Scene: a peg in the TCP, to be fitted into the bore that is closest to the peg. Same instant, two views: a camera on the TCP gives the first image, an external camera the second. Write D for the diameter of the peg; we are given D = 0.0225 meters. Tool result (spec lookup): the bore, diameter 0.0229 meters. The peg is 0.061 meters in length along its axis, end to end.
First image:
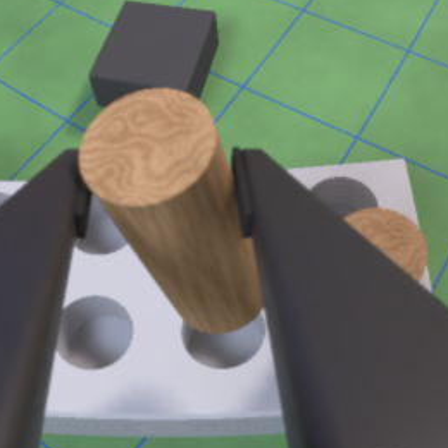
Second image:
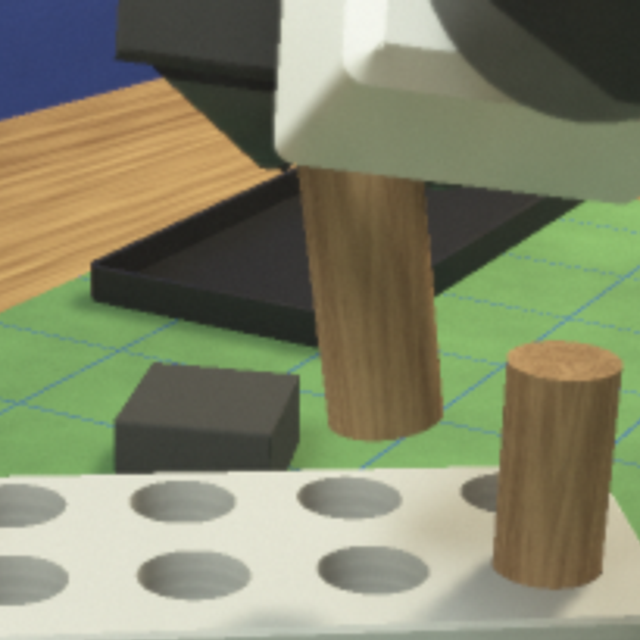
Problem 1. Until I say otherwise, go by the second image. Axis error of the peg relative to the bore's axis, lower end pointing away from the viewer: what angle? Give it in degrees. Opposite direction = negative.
+2
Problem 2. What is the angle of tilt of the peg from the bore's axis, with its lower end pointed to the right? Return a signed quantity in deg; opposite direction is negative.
+8
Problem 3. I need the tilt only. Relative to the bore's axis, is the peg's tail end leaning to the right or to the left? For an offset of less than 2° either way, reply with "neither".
left
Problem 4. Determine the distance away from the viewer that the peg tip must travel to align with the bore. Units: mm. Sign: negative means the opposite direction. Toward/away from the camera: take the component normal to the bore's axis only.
+1.2
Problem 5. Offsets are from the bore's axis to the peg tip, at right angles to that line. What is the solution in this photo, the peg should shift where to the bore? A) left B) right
A
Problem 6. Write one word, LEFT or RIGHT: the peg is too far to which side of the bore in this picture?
RIGHT
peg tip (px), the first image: x=220, y=288
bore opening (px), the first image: x=223, y=330
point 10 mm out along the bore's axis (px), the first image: x=221, y=317
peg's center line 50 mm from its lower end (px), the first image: x=163, y=179
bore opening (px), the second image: x=372, y=569
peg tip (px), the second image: x=385, y=417
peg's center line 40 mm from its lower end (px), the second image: x=365, y=213
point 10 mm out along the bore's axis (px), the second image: x=374, y=524
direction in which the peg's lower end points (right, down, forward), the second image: [0.09, 0.84, 0.53]
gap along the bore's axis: 33.2 mm
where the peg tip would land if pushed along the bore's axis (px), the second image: x=379, y=572
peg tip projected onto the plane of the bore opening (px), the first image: x=227, y=334
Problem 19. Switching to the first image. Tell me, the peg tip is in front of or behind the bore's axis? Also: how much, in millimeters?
in front, 1.6 mm
